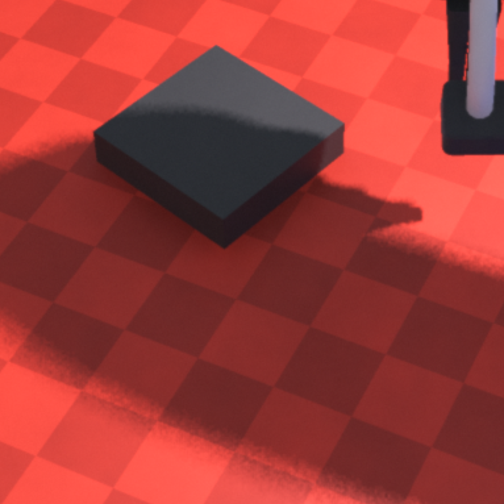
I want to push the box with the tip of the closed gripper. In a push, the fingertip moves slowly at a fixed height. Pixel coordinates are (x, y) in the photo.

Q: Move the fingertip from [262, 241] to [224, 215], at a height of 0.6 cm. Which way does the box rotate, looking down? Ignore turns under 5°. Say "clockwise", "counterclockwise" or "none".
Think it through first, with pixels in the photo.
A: In the photo, it goes mostly left.
The center of mass is at [220, 142]. Projected to the push's height, it's at [220, 150].
The push's line passes below the center of mass.
Pushing left, below the center of mass, turns it clockwise.
Answer: clockwise
